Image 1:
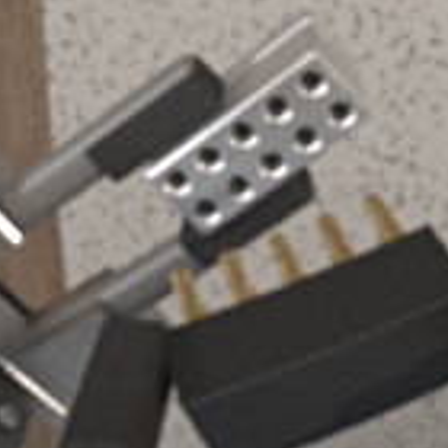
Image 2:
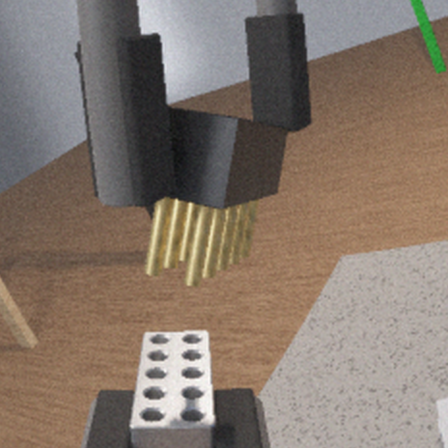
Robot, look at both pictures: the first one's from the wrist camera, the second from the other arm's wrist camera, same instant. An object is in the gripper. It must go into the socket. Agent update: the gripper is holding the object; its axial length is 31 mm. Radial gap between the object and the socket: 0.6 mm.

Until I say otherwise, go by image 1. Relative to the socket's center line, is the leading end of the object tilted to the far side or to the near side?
Near side
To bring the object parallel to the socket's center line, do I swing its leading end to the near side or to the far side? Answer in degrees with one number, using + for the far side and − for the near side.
+3
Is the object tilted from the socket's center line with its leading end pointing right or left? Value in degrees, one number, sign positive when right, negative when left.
-13
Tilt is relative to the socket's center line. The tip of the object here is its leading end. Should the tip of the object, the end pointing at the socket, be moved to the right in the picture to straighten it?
Yes
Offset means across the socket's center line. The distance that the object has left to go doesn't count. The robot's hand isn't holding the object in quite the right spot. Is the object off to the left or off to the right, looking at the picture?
It's off to the right.
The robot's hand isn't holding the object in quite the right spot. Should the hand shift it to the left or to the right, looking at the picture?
It should shift it to the left.
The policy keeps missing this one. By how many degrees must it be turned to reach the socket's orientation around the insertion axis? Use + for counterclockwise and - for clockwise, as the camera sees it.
22°
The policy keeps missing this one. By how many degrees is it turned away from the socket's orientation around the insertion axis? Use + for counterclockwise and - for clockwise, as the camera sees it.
-22°
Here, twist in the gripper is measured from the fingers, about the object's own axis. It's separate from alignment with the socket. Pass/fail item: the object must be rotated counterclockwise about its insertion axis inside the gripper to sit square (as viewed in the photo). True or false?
False
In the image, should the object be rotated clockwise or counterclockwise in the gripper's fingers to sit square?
clockwise
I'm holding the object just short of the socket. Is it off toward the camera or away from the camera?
It's off away from the camera.
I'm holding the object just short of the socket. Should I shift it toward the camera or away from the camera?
I should shift it toward the camera.
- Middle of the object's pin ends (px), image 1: [285, 257]
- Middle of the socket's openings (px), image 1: [257, 149]
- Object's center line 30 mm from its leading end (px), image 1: [345, 383]
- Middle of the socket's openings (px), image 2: [174, 373]
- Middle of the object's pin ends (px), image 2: [202, 264]
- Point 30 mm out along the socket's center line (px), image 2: [168, 252]
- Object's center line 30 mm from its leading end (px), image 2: [226, 122]
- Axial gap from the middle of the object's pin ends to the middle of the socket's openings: 27 mm
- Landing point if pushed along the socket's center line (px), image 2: [205, 373]
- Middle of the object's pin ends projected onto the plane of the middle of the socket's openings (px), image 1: [281, 174]
